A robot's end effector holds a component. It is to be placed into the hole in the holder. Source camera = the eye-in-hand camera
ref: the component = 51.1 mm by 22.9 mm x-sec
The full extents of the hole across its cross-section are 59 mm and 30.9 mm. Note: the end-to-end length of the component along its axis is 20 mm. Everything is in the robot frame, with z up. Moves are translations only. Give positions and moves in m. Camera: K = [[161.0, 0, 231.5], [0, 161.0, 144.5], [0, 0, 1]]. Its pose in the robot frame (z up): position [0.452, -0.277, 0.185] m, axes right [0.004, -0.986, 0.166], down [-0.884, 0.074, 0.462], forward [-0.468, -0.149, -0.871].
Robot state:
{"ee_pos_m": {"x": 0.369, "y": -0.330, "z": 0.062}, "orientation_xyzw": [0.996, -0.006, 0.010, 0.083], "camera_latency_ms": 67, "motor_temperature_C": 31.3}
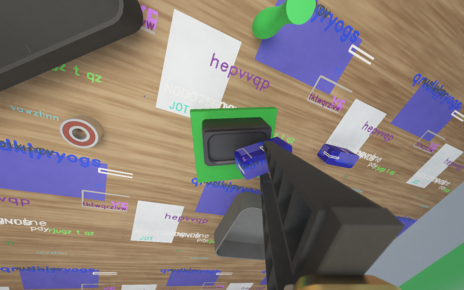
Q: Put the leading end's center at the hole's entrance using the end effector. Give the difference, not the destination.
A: {"x": 0.003, "y": 0.020, "z": -0.006}

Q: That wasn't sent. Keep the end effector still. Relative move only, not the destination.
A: {"x": 0.000, "y": 0.000, "z": 0.000}
